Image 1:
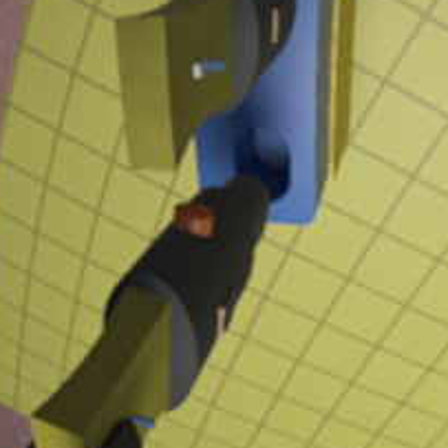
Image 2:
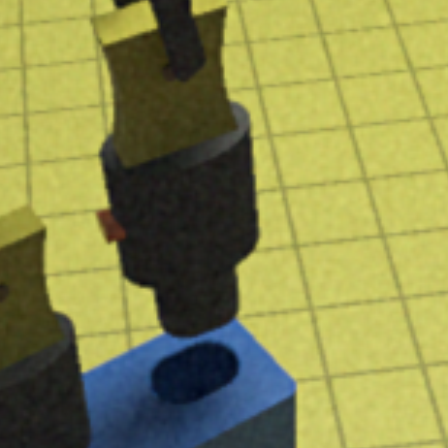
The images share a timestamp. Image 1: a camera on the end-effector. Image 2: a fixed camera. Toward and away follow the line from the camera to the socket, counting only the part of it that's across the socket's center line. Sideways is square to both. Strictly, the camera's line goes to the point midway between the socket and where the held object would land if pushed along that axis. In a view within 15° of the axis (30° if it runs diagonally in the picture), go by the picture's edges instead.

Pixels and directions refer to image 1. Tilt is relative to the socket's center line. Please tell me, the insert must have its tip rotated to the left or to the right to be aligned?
To the left.
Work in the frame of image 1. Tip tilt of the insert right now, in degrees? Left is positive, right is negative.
-5°
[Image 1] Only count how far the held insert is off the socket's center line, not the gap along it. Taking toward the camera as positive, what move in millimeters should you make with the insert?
2.9 mm
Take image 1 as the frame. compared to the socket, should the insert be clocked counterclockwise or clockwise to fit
counterclockwise
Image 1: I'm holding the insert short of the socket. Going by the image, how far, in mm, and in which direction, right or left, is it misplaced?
1.5 mm, right
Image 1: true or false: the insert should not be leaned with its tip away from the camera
true
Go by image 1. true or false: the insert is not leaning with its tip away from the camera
false
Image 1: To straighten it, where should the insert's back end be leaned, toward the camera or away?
It should be leaned away from the camera.
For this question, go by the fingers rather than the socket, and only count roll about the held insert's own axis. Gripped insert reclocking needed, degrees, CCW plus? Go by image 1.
+21°
